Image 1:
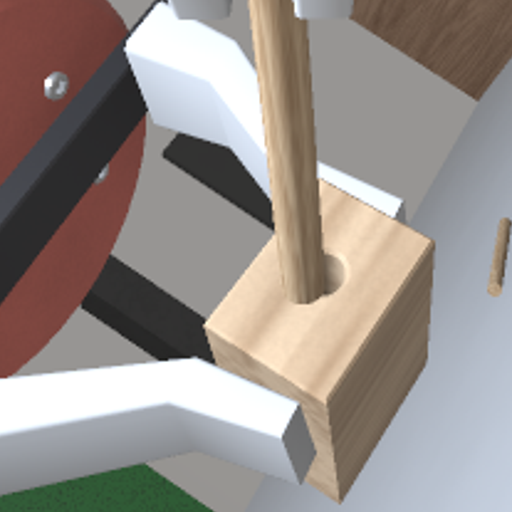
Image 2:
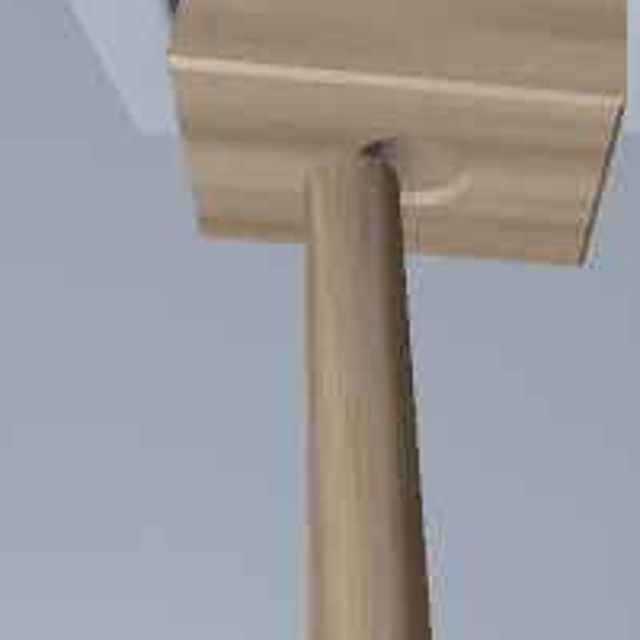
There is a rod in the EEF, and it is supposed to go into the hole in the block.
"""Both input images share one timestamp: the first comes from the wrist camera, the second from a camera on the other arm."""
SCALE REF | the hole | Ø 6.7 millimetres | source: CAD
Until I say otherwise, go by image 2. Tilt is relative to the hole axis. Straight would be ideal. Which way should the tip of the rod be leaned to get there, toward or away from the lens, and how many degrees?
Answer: Toward the lens, 6°
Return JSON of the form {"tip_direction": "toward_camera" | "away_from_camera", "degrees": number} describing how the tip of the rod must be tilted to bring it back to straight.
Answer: {"tip_direction": "toward_camera", "degrees": 6}
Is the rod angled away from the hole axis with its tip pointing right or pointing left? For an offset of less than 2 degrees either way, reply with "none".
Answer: Left
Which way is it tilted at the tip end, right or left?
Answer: left
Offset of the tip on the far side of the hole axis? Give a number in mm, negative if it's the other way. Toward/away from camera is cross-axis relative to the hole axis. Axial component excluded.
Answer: -0.2
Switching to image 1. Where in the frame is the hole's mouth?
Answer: [322, 272]
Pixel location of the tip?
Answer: [303, 286]
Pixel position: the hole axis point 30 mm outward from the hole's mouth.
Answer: [309, 155]
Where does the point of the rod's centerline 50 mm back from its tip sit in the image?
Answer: [277, 4]
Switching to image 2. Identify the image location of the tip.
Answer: [352, 185]
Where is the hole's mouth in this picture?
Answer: [411, 172]
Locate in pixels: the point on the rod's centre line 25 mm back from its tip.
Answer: [367, 548]
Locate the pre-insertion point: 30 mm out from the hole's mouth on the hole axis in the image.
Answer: [362, 634]
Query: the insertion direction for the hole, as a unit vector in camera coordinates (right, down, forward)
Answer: [0.01, -0.80, 0.60]
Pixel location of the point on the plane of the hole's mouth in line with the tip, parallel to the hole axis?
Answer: [355, 164]
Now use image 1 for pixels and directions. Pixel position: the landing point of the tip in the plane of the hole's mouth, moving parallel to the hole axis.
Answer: [304, 291]
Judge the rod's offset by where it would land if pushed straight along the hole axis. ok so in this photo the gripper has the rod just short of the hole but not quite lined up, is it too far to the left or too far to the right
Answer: too far to the left
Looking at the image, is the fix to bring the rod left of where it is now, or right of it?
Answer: The fix is to bring it right.
